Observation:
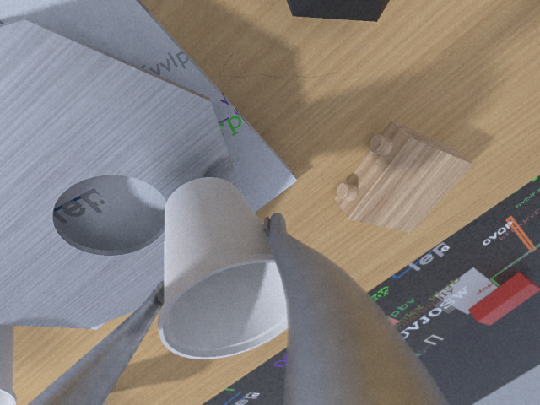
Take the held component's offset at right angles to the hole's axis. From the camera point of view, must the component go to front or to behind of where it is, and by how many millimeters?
To behind, 6 mm
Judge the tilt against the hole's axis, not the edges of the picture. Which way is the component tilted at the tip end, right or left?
Left
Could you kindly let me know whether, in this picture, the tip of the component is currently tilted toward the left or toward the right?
The tip is tilted toward the left.
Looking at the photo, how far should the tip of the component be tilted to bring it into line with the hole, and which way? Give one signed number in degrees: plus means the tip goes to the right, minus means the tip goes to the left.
2°
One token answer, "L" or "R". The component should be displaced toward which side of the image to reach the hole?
L
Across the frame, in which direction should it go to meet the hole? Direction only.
left
